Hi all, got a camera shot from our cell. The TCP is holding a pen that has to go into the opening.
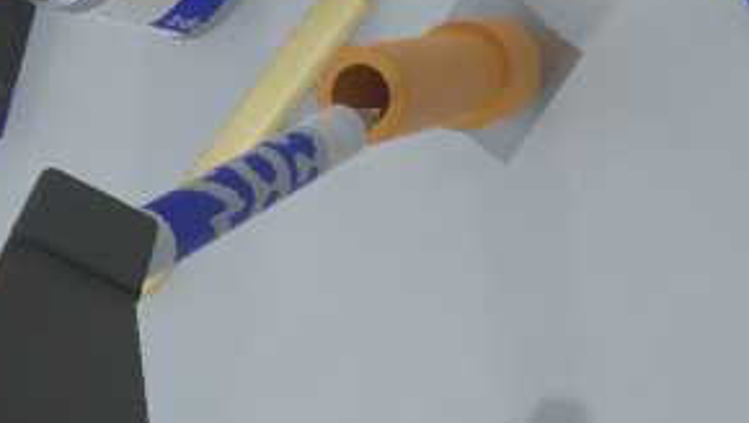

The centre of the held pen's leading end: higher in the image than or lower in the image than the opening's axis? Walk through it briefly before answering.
Leading end at (378, 111), opening at (360, 95)
Gap along the axis ≈ 0.2 mm
Pushed straight in, it lands at (379, 110)
Its miss has a component of 18.6 px toward the bottom of the picture
Scale that way ≈ 7.13 px/mm
Offset = 18.6 / 7.13 = 2.6 mm
=> Lower
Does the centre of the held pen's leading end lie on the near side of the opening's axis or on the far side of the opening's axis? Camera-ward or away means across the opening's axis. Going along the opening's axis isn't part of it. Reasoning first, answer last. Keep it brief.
Leading end at (378, 111), opening at (360, 95)
Gap along the axis ≈ 0.2 mm
Pushed straight in, it lands at (379, 110)
Its miss has a component of 15.4 px to the near side
Scale that way ≈ 6.54 px/mm
Offset = 15.4 / 6.54 = 2.4 mm
=> Near side
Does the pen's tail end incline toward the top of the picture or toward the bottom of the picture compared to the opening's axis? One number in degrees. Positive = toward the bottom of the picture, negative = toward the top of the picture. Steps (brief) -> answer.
Leading end at (378, 111)
30 mm back along its center line: (266, 174)
If it were straight, that would be at (282, 132)
The difference has a component of 38.3 px toward the bottom of the picture
At about 8.09 px/mm, that's 38.3 / 8.09 = 4.7 mm
Its tail end leans asin(4.7 / 30) = 9° that way, so its leading end points toward the top of the picture
=> 9
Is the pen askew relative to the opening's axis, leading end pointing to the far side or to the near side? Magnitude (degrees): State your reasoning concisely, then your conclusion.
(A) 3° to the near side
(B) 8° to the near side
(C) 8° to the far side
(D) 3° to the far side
If it were straight, the pen would be seen about 24° from end-on
It's seen about 32° from end-on
Its tail end leans 32 - 24 = 8° to the far side, so its leading end points to the near side
=> B
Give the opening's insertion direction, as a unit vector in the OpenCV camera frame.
[0.46, -0.14, 0.87]
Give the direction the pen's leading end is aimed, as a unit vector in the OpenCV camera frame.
[0.53, -0.31, 0.79]
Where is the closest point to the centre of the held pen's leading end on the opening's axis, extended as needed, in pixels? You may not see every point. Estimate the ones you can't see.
(359, 95)
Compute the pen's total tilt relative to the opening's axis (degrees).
12°
